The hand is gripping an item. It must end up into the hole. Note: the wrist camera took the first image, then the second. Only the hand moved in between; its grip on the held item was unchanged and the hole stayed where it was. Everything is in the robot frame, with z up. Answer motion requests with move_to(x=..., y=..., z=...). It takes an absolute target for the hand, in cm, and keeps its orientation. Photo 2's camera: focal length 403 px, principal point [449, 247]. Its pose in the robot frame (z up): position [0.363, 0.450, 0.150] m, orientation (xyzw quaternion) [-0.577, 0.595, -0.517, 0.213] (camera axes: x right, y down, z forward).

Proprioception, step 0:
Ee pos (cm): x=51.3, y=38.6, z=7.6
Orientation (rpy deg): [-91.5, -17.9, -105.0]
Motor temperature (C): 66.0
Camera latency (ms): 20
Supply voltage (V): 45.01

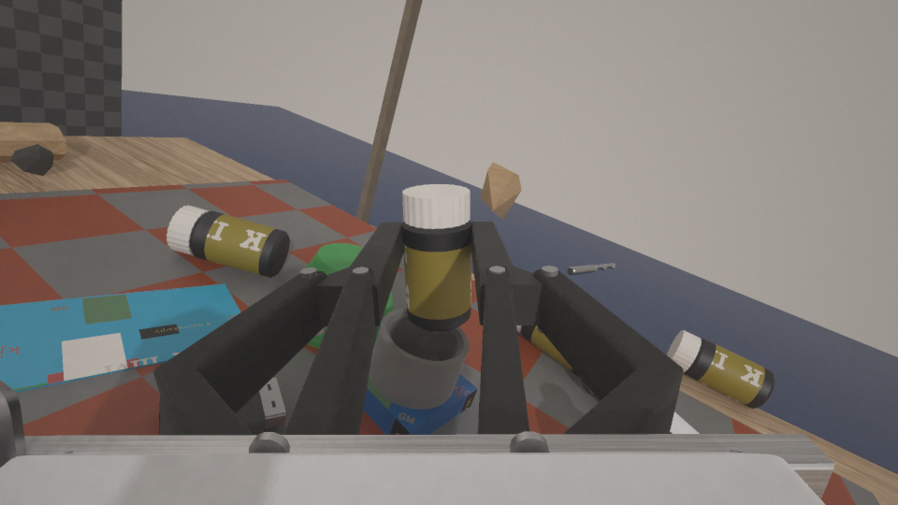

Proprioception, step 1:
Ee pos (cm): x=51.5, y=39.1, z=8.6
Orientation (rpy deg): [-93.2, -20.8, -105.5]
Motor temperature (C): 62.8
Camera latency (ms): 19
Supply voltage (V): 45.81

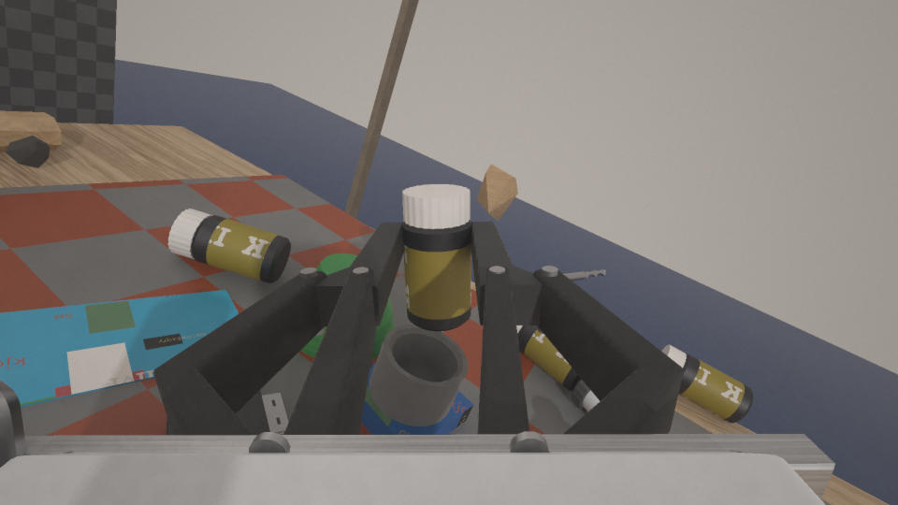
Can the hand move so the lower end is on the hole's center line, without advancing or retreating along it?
move_to(x=50.7, y=39.3, z=8.6)

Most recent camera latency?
19 ms

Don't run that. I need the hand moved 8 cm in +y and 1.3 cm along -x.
move_to(x=50.2, y=47.1, z=8.6)
